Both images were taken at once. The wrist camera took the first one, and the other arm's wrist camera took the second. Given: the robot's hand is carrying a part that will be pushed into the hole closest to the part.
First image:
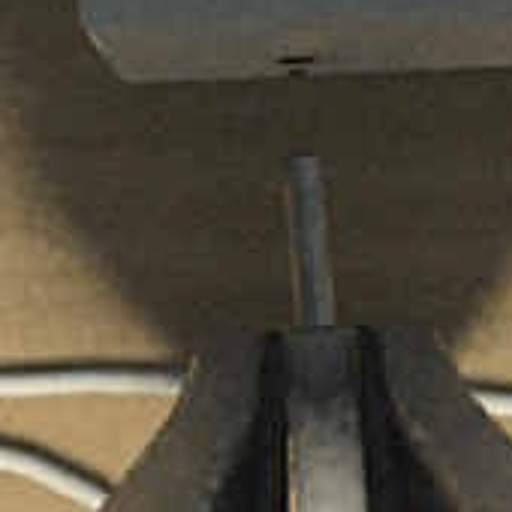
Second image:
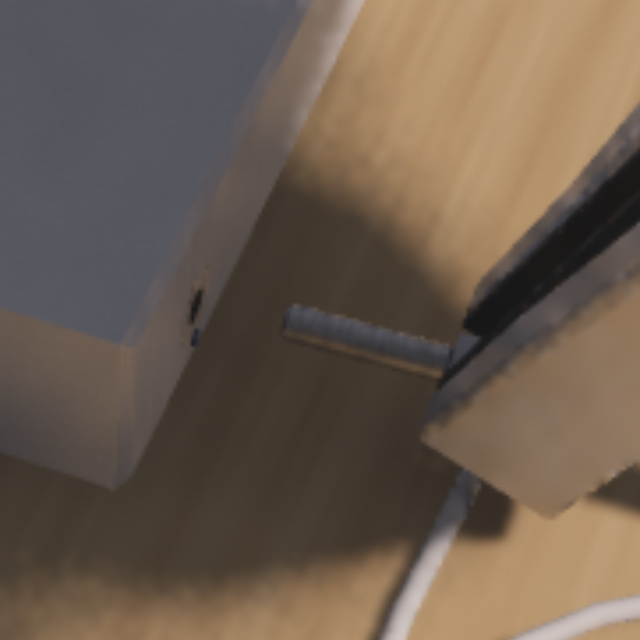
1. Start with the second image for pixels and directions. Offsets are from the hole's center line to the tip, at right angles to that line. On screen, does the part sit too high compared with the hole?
Yes
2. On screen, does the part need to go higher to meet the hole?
No
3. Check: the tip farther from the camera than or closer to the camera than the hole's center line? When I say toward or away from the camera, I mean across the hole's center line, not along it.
closer
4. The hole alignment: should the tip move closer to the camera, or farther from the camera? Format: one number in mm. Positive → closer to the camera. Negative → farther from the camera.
-1.4
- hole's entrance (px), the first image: (296, 60)
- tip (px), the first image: (301, 153)
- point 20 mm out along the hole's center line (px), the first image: (305, 256)
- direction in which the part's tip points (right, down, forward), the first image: [-0.09, -0.99, 0.08]
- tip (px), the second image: (284, 321)
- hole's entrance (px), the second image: (195, 306)
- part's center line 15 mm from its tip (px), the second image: (424, 358)
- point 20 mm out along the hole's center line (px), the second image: (375, 361)
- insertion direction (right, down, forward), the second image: [-0.93, -0.30, 0.21]
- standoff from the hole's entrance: 9.8 mm
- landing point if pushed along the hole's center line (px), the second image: (196, 294)
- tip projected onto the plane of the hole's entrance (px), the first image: (296, 56)
